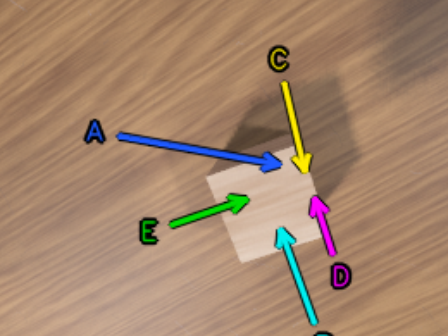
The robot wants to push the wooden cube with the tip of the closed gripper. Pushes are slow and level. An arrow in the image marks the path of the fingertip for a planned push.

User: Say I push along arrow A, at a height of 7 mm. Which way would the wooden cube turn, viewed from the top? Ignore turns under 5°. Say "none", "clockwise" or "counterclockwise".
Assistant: clockwise
